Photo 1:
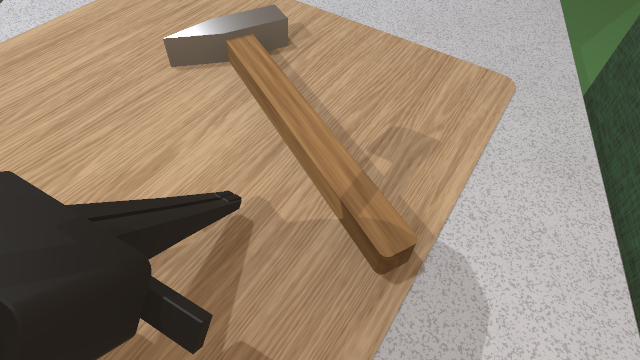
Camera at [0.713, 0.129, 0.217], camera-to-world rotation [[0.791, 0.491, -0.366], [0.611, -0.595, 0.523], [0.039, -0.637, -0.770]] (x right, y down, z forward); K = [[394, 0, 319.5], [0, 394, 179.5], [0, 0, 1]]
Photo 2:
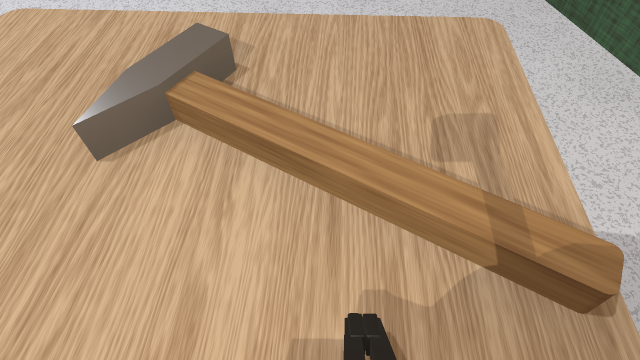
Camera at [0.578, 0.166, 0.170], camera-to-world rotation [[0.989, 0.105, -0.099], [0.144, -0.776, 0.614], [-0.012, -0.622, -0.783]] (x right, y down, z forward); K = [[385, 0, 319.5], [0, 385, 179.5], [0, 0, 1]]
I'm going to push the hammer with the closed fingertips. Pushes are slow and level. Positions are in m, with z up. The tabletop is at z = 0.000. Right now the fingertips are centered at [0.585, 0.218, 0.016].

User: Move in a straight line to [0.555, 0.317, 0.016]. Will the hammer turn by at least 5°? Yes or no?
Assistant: Yes
